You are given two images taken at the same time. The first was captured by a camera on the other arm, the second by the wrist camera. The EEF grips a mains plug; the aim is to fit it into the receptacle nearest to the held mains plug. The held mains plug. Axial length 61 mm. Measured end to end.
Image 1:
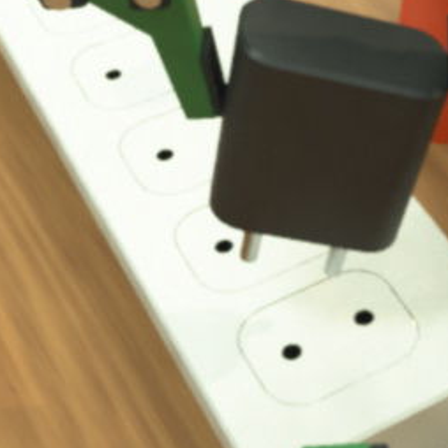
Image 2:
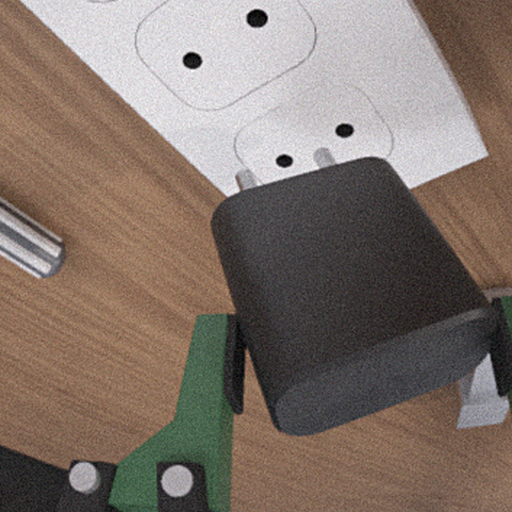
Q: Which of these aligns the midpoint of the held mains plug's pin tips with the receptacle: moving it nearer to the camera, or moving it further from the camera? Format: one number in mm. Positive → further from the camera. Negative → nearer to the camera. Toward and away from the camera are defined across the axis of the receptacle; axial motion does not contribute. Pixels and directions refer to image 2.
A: 7.5
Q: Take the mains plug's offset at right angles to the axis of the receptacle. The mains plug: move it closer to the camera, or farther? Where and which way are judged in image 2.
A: Farther
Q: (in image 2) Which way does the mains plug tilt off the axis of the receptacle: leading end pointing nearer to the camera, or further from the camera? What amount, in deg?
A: 5° further
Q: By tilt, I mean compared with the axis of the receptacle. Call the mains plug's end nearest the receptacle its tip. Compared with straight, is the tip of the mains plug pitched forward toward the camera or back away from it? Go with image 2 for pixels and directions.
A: The tip is pitched back away from the camera.
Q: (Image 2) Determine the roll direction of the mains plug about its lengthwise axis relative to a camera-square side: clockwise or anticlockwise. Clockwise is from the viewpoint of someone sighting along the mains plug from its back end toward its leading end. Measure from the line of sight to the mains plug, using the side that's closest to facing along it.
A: clockwise
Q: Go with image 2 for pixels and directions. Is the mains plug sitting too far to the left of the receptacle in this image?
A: Yes
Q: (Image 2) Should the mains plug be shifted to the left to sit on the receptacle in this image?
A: No
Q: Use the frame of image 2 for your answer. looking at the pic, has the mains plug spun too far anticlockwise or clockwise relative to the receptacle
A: clockwise
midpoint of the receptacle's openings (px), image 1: (328, 334)
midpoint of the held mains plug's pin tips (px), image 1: (290, 264)
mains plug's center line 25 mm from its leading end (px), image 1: (311, 184)
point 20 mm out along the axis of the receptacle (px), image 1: (317, 280)
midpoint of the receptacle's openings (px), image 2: (313, 146)
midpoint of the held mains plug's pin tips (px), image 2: (282, 164)
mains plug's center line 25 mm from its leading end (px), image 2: (317, 233)
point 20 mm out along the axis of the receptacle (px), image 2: (314, 198)
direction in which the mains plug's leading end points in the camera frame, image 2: [-0.36, -0.70, 0.62]
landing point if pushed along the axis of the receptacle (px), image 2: (284, 123)
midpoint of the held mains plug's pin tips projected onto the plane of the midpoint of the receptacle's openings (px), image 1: (300, 308)
